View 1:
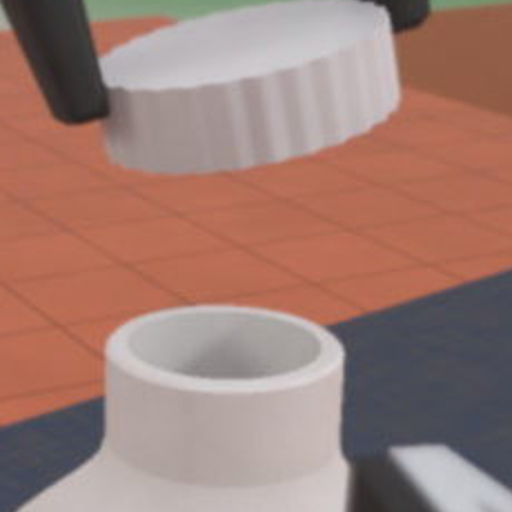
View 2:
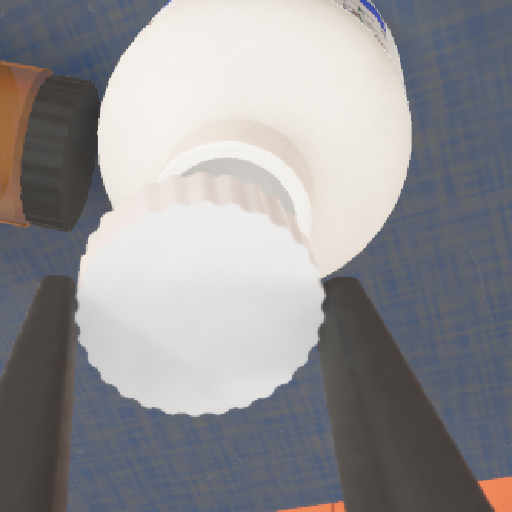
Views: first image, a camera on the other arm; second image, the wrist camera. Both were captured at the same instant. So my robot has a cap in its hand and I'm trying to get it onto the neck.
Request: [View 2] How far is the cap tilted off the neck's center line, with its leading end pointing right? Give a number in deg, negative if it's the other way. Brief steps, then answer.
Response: Leading end at (195, 283)
10 mm back along its center line: (198, 310)
If it were straight, that would be at (187, 309)
The difference has a component of 11.5 px right
At about 5.62 px/mm, that's 11.5 / 5.62 = 2.0 mm
Its rear end leans asin(2.0 / 10) = 12° that way, so its leading end points left
Answer: -12
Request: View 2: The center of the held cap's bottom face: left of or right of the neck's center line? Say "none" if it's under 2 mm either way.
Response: left
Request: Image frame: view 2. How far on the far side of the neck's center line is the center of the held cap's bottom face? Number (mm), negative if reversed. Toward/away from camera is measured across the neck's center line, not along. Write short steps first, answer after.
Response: View 2: leading end at (195, 283), neck at (227, 223)
View 1: leading end at (250, 121), neck at (223, 343)
Let g be the gap along the axis, d the offset away from view 2's camera, and s the offset to the right in view 2
s ≈ -2.5 mm
In view 2 it looks 12.2 mm out along the axis: 0.42 g + 0.91 d + 0.01 s = 12.2
In view 1 it looks 33.2 mm out along the axis: 0.94 g + 0.35 d - 0.05 s = 33.2
Solving: g = 36.4 mm, d = -3.4 mm
Answer: -3.4
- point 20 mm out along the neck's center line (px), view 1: (226, 223)
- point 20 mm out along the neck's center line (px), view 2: (215, 263)
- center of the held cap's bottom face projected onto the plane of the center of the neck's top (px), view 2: (221, 206)
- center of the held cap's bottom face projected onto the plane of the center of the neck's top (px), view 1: (242, 351)
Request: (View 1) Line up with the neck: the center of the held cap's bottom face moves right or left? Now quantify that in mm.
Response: left, 3.1 mm
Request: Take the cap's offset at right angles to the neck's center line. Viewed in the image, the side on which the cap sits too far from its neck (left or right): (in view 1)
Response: Right
